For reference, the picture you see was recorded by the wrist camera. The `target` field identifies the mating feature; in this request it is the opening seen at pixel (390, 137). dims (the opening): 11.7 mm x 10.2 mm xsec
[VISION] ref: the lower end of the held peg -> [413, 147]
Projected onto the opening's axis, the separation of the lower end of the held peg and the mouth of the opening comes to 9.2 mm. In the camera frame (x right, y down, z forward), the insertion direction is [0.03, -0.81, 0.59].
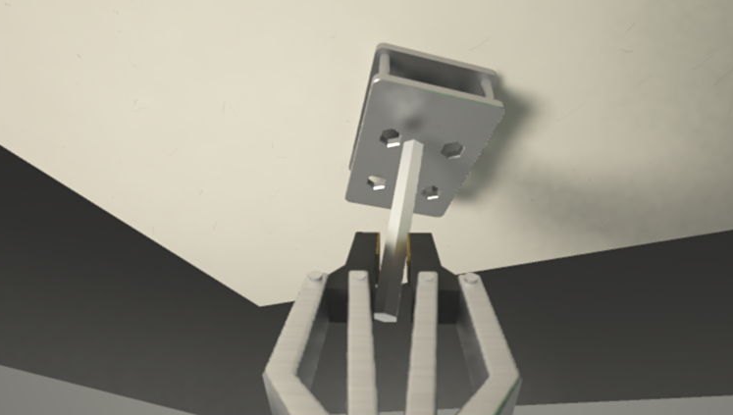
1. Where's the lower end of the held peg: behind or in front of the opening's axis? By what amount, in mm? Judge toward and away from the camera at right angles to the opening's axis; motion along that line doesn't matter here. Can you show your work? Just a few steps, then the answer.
Tip at [413, 147], opening at [390, 137]
Gap along the axis ≈ 9.2 mm
Pushed straight in, it lands at [413, 134]
Its miss has a component of 3.4 px toward the viewer
Scale that way ≈ 1.46 px/mm
Offset = 3.4 / 1.46 = 2.3 mm
Answer: 2.3 mm in front

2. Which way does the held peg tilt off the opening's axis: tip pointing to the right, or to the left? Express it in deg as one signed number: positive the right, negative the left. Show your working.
Tip at [413, 147]
50 mm back along its center line: [398, 233]
If it were straight, that would be at [414, 228]
The difference has a component of 15.1 px to the left
At about 2.31 px/mm, that's 15.1 / 2.31 = 6.5 mm
Its back end leans asin(6.5 / 50) = 7° that way, so its tip points to the right
Answer: 7

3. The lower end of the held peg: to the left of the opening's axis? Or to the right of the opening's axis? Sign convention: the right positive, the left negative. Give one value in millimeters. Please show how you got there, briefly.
Tip at [413, 147], opening at [390, 137]
Gap along the axis ≈ 9.2 mm
Pushed straight in, it lands at [413, 134]
Its miss has a component of 22.9 px to the right
Scale that way ≈ 1.92 px/mm
Offset = 22.9 / 1.92 = 11.9 mm
Answer: 11.9

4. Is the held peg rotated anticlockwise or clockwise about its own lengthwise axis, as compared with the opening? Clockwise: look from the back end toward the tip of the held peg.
anticlockwise

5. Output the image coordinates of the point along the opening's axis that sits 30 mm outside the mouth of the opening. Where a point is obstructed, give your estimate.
[388, 180]

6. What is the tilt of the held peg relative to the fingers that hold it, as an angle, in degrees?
30

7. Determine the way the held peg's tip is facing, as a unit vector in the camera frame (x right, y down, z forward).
[0.16, -0.85, 0.50]

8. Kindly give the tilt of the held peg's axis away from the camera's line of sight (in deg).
49

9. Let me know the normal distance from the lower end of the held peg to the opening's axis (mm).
12.1
